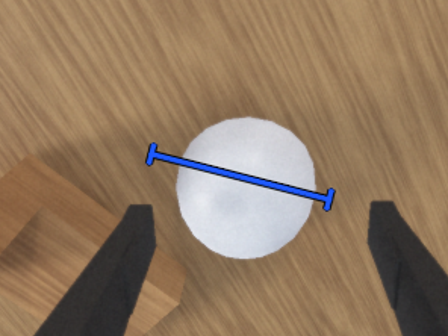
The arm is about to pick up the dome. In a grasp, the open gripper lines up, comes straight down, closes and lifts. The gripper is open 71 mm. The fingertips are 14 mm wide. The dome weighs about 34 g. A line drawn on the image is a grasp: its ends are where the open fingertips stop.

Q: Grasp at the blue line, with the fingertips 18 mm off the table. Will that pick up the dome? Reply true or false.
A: false
